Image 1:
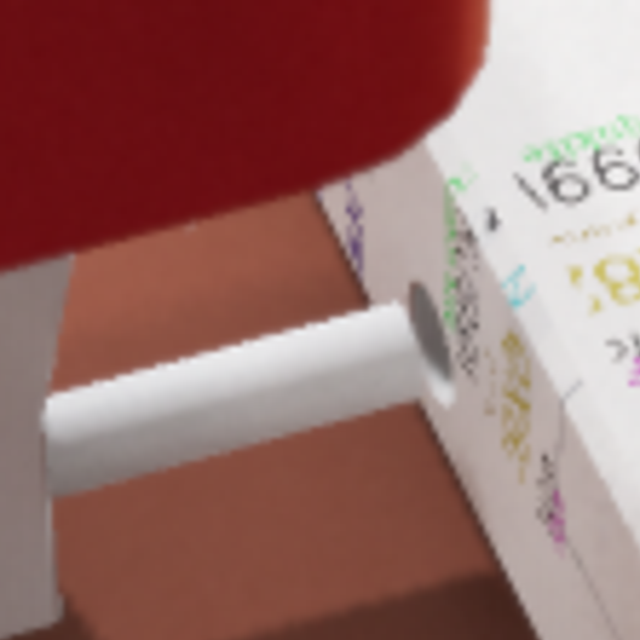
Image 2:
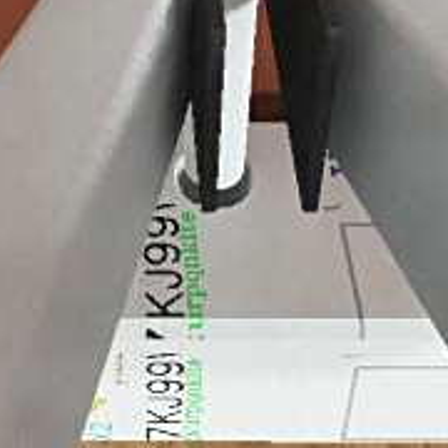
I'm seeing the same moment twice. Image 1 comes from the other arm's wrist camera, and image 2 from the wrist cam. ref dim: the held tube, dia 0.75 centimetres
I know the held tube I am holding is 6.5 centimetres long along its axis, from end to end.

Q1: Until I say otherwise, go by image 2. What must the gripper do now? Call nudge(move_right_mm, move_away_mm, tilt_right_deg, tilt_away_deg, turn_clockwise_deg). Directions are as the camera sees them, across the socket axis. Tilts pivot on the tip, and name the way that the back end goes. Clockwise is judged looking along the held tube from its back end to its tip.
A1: nudge(0.0, -0.2, 0, 0, 0)
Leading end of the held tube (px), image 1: [406, 351]
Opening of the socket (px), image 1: [430, 342]
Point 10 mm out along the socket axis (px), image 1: [309, 376]
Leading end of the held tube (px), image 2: [213, 164]
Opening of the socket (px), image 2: [213, 176]
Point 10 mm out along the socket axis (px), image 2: [216, 122]
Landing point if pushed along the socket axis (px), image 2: [213, 175]
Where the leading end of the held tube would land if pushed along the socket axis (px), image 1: [430, 344]
